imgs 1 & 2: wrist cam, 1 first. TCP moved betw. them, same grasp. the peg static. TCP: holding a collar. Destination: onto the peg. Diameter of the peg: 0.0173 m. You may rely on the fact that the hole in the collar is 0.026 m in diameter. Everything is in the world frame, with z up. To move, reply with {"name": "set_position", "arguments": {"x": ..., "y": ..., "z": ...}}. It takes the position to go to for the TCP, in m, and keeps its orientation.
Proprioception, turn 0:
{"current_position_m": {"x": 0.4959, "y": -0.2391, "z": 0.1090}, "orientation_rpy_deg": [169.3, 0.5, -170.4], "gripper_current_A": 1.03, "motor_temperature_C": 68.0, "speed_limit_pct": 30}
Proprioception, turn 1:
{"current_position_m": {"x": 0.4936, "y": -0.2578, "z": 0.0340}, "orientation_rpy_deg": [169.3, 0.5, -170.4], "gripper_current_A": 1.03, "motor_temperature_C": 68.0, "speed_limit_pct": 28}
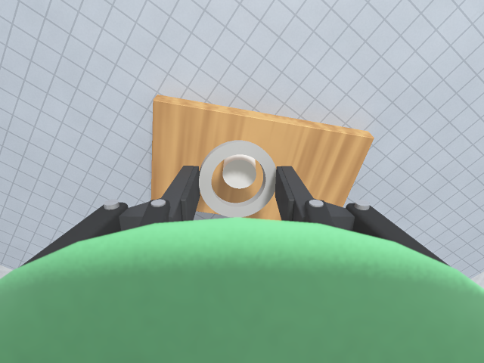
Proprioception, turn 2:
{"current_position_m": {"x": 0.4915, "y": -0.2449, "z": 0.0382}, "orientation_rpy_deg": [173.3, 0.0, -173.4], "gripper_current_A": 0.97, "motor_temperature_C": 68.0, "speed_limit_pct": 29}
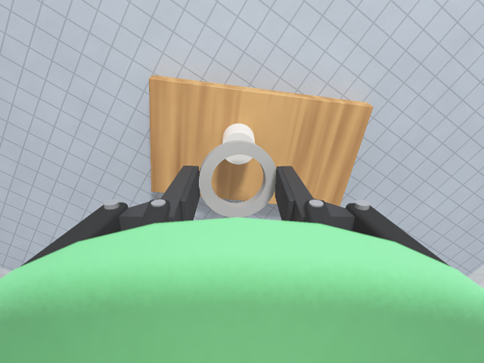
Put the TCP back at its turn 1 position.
{"name": "set_position", "arguments": {"x": 0.4936, "y": -0.2578, "z": 0.0340}}
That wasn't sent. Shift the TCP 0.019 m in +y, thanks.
{"name": "set_position", "arguments": {"x": 0.4915, "y": -0.2259, "z": 0.0382}}
